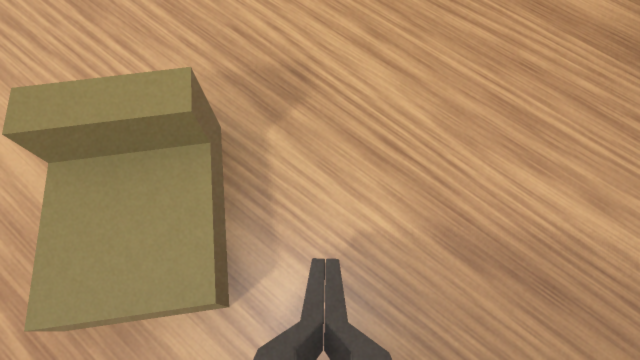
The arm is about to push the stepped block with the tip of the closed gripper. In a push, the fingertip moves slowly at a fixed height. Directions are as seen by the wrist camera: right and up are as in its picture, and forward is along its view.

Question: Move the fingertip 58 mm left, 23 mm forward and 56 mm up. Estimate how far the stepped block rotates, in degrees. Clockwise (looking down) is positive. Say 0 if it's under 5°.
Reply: -17

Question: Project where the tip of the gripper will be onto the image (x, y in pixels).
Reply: [173, 113]
